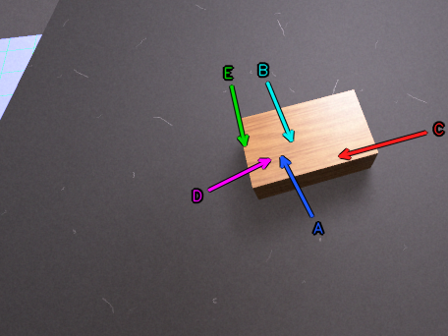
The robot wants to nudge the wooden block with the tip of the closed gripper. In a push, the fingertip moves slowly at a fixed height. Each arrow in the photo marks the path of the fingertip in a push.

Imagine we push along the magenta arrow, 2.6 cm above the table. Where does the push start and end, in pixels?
From (209, 189) to (268, 160)

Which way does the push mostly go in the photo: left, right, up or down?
right

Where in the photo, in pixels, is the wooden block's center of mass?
(306, 144)

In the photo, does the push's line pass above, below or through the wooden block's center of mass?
Through it

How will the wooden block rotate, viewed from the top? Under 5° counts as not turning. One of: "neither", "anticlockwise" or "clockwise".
neither
